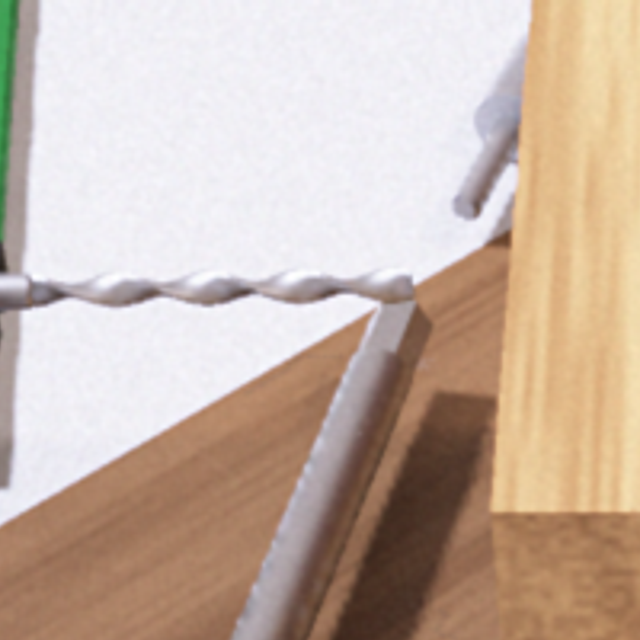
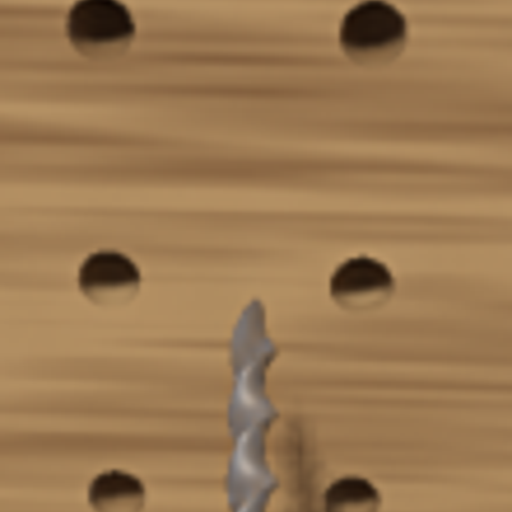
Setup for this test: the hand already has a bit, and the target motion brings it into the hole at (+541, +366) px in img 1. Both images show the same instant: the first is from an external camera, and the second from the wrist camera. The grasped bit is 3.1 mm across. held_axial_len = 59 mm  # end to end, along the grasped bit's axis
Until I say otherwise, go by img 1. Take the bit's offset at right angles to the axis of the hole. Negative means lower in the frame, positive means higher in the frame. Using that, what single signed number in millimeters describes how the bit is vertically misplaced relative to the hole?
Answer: +6.9 mm

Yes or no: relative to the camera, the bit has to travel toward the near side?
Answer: Yes
